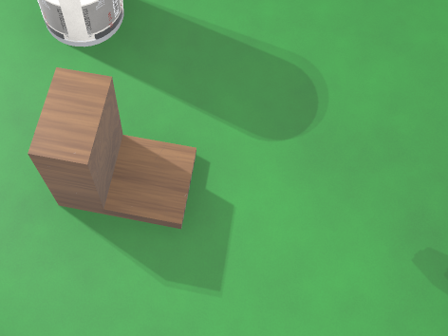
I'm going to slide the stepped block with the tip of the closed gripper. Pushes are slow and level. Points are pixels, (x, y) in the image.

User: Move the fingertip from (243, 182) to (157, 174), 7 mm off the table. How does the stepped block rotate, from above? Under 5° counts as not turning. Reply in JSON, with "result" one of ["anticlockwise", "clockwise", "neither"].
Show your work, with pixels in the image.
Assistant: In the image, it goes mostly left.
The center of mass is at (95, 153). Projected to the push's height, it's at (101, 170).
The push's line passes through the center of mass.
Pushing left, through the center of mass, slides it with almost no turn.
Answer: {"result": "neither"}
